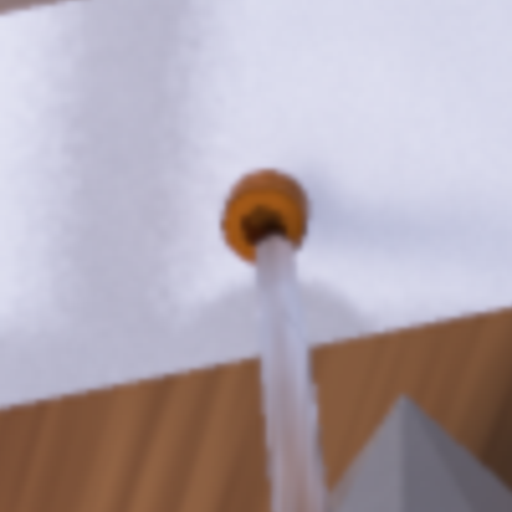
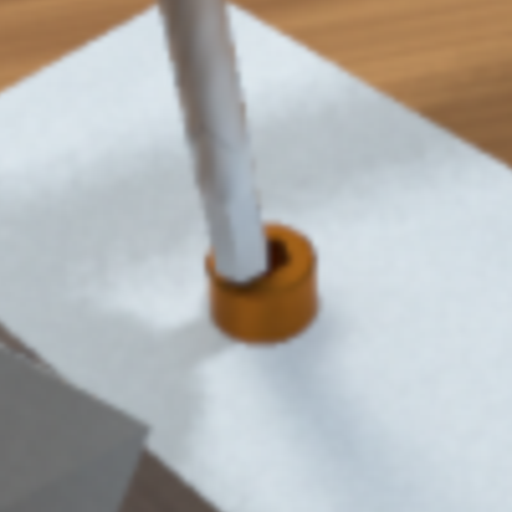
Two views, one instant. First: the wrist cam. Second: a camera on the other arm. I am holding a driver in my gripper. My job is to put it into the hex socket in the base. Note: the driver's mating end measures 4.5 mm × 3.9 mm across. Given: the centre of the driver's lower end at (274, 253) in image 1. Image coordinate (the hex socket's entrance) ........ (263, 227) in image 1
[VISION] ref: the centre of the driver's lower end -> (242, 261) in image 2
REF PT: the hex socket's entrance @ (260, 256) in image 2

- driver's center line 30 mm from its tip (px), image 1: (291, 422)
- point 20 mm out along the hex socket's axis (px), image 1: (246, 306)
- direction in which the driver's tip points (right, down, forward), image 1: [-0.12, -0.41, 0.90]
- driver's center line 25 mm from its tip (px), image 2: (199, 37)
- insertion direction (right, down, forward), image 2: [0.07, 0.79, 0.61]
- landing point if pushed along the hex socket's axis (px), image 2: (243, 275)
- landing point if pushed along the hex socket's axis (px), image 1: (275, 247)

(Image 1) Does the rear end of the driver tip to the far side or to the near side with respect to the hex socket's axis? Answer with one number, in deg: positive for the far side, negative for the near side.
5.9

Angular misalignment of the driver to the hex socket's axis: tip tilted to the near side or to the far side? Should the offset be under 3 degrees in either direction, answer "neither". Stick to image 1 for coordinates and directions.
near side

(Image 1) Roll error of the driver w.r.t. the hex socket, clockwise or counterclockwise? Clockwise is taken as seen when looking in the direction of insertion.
clockwise

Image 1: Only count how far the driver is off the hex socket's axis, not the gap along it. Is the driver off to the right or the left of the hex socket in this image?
The right

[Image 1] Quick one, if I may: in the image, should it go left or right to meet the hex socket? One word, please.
left

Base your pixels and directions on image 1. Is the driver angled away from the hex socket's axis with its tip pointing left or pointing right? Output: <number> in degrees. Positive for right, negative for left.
-8.1

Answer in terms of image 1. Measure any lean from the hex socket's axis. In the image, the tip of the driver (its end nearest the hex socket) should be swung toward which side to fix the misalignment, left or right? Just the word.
right

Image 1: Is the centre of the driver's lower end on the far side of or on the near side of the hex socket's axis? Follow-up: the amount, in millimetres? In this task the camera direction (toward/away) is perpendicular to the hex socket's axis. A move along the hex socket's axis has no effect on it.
far side, 1.9 mm

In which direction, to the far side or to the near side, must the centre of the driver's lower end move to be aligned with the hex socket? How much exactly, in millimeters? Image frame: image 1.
near side, 1.9 mm
